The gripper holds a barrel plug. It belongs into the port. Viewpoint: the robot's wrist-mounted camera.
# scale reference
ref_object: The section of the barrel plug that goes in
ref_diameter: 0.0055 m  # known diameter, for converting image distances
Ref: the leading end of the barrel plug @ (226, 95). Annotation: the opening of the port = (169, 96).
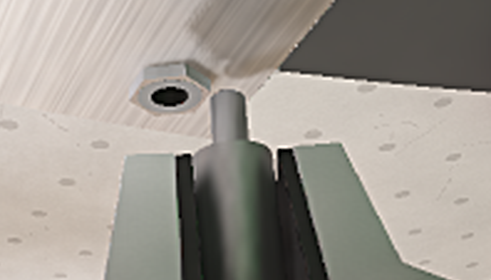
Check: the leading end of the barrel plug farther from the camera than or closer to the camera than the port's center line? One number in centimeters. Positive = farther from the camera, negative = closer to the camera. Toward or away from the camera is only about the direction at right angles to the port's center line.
-0.1
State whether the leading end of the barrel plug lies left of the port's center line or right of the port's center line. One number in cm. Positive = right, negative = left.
0.9
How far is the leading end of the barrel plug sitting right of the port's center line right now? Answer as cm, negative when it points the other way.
0.9
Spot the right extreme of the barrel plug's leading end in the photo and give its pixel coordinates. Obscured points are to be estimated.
(239, 94)
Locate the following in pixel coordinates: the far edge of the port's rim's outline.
(171, 106)
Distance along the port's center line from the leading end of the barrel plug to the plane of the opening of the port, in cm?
0.1 cm
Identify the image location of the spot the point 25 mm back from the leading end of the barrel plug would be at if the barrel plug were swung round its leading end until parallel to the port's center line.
(240, 247)
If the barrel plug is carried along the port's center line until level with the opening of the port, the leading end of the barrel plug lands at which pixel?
(226, 89)
